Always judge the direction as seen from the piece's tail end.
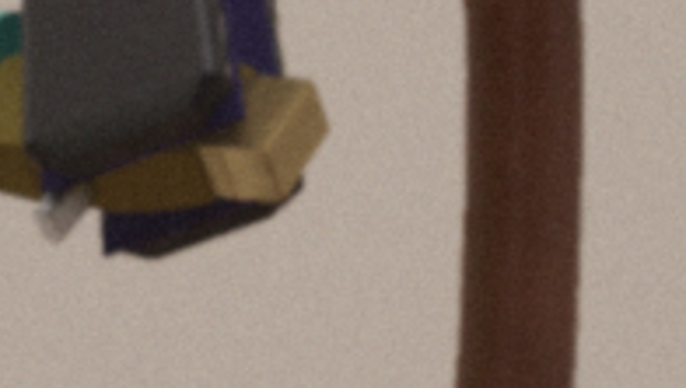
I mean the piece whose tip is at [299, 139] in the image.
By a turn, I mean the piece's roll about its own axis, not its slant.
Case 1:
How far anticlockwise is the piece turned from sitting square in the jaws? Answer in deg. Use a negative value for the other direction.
+17
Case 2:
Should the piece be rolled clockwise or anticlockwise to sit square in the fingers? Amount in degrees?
17° clockwise
